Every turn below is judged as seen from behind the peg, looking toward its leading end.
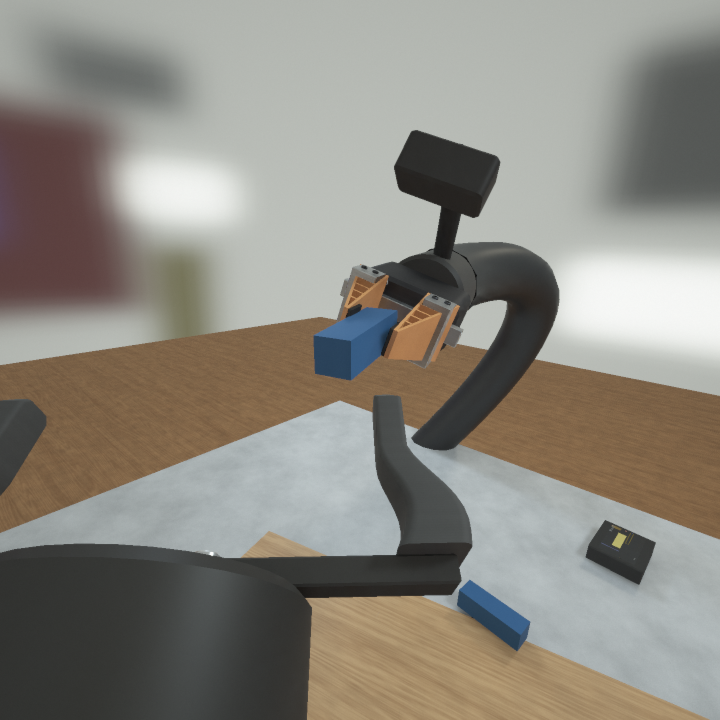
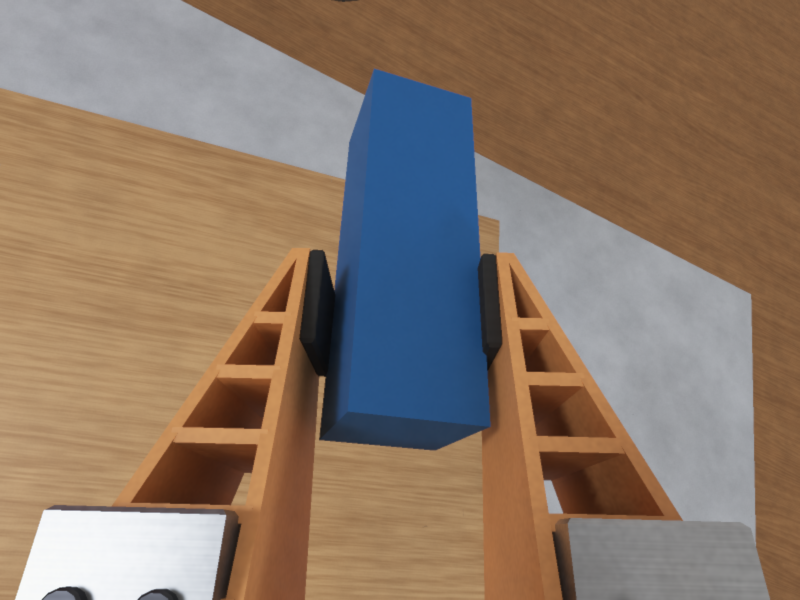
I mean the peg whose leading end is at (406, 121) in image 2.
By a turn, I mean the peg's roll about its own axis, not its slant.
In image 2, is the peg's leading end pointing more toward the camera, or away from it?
Away

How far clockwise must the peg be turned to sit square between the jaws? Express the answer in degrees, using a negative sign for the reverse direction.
-18

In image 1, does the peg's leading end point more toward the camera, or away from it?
Toward

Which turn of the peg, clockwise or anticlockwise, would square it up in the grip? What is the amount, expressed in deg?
Anticlockwise, 18 degrees
